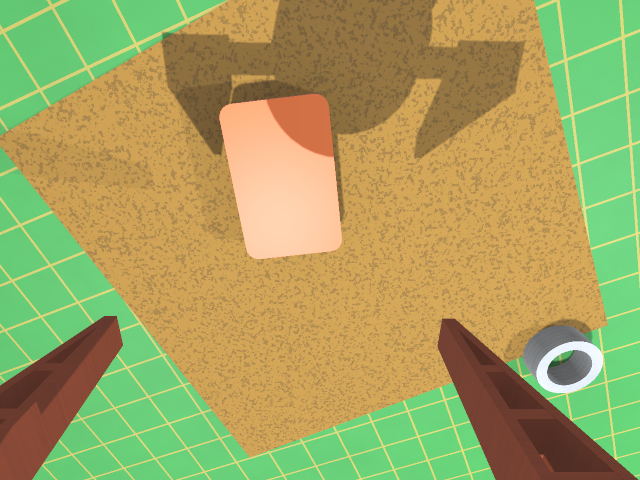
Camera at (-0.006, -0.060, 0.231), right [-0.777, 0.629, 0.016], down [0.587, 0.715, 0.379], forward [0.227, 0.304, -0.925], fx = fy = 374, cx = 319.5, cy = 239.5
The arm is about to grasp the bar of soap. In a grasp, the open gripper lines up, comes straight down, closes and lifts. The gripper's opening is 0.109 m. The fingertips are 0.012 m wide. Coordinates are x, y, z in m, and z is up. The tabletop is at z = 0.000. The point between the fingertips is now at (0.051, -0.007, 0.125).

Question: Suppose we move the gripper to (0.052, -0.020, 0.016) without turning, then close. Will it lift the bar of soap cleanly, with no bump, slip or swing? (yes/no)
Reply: yes

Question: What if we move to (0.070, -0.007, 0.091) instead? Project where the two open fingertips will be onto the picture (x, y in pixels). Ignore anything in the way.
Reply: (129, 306) and (380, 308)

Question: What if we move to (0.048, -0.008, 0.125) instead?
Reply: (124, 323) and (446, 325)
